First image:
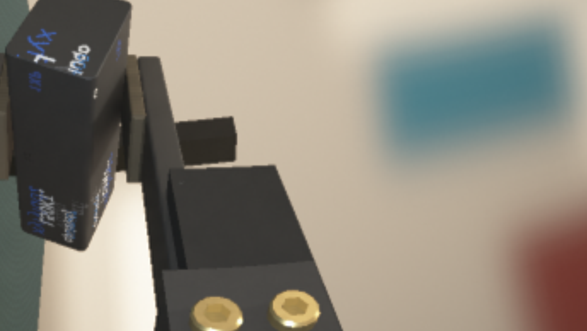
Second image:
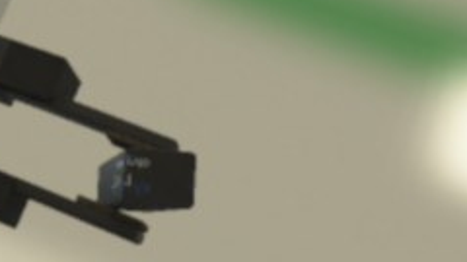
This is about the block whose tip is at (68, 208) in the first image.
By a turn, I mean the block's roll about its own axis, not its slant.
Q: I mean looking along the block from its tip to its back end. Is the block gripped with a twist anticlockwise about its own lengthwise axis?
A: Yes

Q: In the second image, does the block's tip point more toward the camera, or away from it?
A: Toward

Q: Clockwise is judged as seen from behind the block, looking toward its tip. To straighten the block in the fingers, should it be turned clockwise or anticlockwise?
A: Anticlockwise

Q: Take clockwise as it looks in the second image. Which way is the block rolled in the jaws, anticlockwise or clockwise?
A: Anticlockwise
